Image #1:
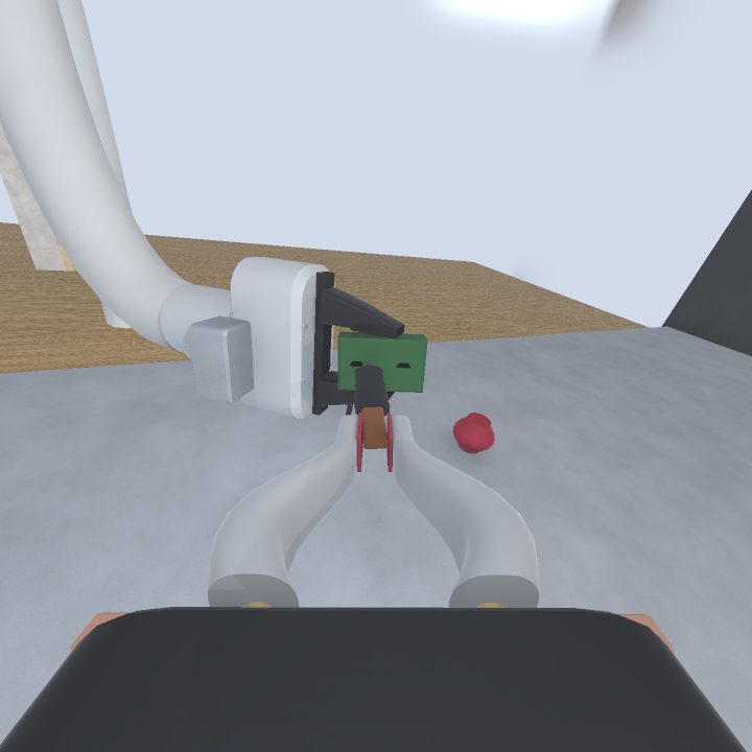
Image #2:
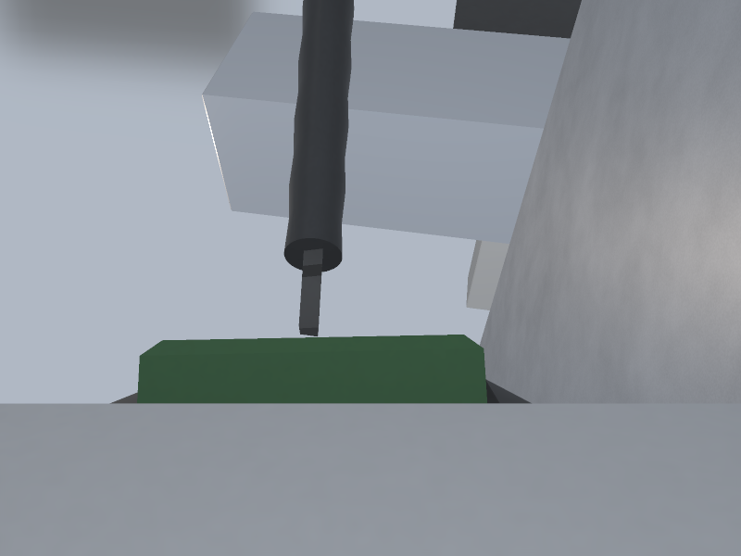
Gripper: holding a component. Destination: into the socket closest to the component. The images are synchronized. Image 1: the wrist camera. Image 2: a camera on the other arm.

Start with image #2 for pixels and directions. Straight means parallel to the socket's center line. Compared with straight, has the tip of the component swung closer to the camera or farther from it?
closer
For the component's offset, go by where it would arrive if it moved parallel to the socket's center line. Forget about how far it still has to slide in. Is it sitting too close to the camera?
No
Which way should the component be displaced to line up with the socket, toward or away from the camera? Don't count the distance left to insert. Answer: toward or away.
toward
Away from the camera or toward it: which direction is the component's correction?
Toward the camera.
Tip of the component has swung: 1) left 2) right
1
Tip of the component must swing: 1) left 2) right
2
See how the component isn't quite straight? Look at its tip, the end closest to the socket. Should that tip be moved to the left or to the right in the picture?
Right
